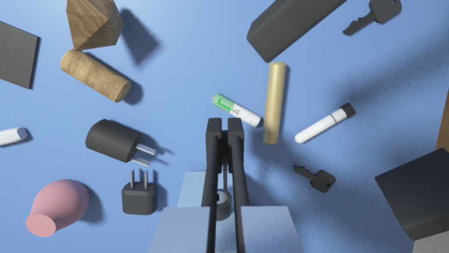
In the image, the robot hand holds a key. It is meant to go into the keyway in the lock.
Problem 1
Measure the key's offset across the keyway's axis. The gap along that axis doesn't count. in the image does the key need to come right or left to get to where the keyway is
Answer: left

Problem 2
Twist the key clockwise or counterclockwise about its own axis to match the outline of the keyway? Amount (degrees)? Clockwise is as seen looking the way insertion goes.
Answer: Hard to tell from this view: probably between 8° clockwise and 25° counterclockwise. I'd look again from closer, or from another side.

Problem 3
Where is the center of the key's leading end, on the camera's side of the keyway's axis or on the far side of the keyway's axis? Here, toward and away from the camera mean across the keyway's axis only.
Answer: far side

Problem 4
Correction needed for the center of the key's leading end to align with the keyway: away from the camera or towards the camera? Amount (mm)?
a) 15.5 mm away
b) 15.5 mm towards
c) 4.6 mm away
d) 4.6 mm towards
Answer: d

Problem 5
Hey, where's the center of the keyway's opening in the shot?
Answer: (217, 197)

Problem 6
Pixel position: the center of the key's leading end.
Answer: (225, 191)

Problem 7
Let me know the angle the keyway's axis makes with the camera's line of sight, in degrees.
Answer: 54

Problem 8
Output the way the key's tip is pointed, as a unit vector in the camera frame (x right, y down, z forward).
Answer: [0.01, 0.94, 0.33]

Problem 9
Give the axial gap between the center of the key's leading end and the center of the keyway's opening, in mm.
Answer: 1.1

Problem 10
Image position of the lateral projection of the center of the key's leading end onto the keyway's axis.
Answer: (217, 195)

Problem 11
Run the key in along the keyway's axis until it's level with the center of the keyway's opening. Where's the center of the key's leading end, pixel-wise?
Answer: (225, 193)
